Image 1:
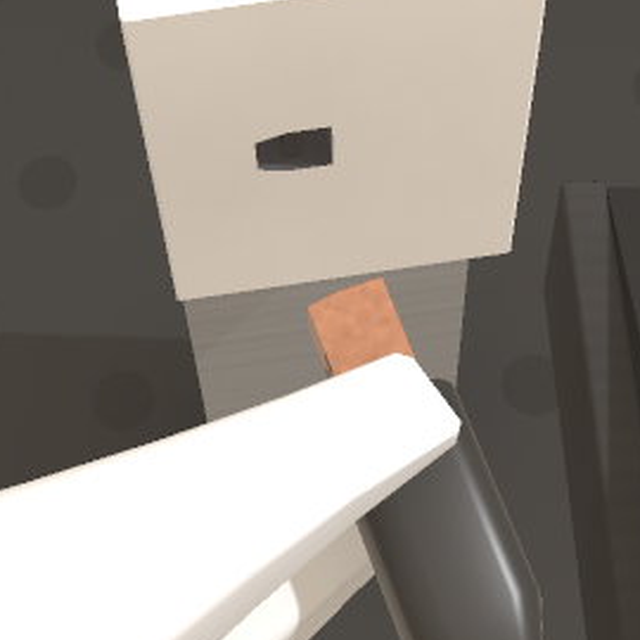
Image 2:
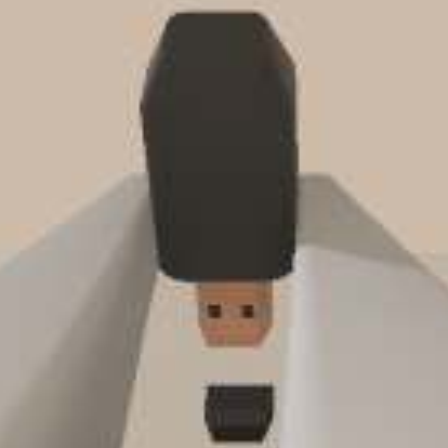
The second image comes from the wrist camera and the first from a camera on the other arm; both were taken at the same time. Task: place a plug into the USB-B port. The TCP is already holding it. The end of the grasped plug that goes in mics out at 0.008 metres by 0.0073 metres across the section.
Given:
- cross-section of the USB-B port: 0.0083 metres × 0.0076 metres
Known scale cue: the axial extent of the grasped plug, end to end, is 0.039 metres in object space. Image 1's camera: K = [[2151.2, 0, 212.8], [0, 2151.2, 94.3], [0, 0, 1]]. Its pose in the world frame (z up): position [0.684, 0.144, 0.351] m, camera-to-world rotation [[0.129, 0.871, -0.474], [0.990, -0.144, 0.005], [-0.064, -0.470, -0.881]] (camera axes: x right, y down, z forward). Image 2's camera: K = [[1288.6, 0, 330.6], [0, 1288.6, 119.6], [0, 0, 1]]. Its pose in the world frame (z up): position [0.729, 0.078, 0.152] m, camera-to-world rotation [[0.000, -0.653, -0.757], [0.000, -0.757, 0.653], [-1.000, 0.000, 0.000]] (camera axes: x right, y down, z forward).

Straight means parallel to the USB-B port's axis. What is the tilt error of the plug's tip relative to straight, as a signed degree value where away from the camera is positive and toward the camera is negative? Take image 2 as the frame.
-11°
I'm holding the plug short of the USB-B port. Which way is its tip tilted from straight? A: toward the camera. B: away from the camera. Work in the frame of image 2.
A
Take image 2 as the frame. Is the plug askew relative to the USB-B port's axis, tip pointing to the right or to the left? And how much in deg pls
1° left
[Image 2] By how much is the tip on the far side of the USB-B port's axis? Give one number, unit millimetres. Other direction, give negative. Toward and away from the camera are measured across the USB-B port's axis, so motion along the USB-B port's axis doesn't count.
2
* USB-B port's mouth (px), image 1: [294, 151]
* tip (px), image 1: [344, 304]
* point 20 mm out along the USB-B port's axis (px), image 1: [326, 340]
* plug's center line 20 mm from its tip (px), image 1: [421, 497]
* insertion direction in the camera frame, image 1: [-0.13, -0.87, 0.47]
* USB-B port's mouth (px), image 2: [238, 413]
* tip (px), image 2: [235, 323]
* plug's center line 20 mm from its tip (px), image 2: [226, 186]
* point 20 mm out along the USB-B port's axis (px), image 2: [228, 324]
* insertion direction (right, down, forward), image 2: [0.00, 0.65, 0.76]
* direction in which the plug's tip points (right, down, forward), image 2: [0.00, 0.79, 0.62]
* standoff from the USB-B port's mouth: 16 mm
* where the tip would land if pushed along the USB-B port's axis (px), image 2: [243, 396]
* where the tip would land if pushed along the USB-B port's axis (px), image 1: [317, 150]
